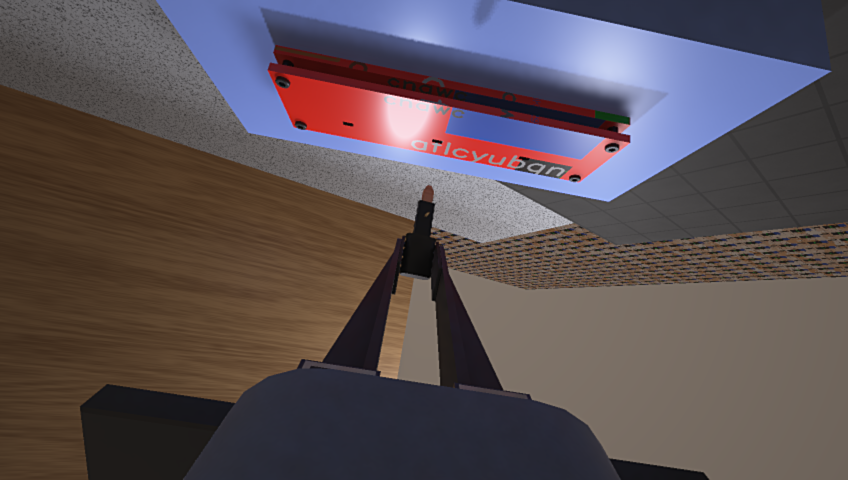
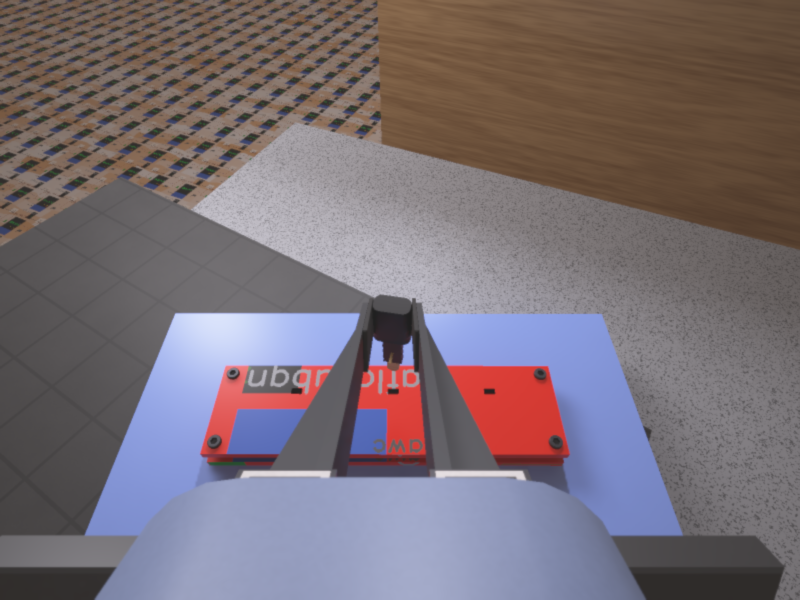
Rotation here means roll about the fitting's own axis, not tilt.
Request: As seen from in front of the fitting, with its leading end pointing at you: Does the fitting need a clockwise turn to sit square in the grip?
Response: Yes

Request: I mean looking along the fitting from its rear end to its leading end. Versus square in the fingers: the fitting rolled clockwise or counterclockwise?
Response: Clockwise
